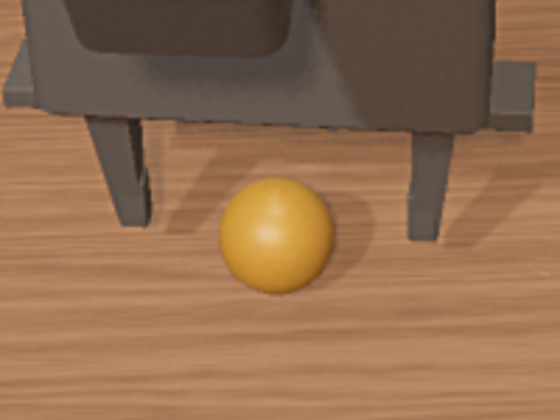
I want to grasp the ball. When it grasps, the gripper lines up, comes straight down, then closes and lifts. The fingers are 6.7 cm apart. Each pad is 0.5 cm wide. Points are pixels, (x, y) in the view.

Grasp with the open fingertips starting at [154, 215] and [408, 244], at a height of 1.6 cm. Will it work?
Yes.
